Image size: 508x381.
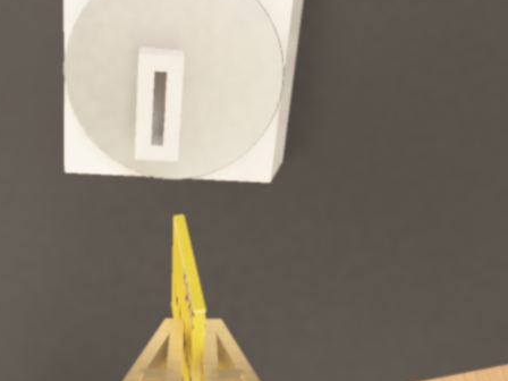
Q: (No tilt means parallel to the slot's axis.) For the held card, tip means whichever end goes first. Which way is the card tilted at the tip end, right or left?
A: Left
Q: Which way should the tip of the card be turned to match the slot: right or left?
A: Right
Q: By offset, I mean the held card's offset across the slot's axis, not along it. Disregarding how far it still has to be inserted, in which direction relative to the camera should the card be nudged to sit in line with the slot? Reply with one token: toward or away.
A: toward
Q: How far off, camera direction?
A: 11.9 mm too far from the camera.
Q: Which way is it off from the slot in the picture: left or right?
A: Right
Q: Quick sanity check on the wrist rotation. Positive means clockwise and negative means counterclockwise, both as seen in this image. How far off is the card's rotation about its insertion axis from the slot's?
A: -3°
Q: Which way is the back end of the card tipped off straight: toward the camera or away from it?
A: The back end is tipped away from the camera.
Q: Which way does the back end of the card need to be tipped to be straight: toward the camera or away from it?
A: The back end needs to be tipped toward the camera.
